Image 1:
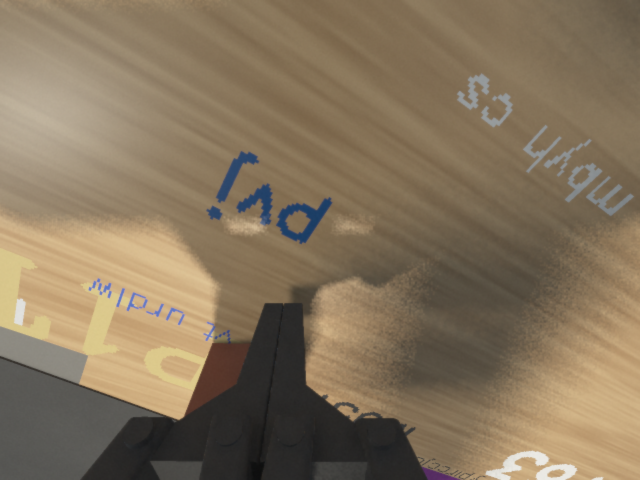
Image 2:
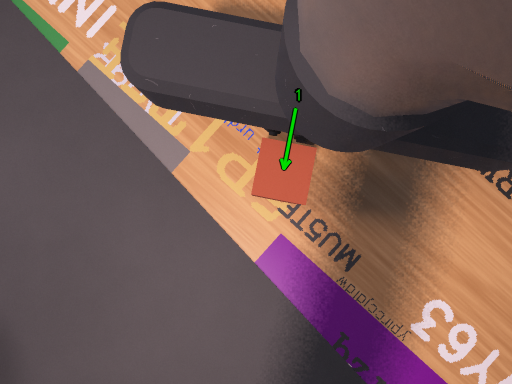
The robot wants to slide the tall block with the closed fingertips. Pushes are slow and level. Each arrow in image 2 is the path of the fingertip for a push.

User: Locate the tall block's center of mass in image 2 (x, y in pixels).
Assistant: (279, 175)
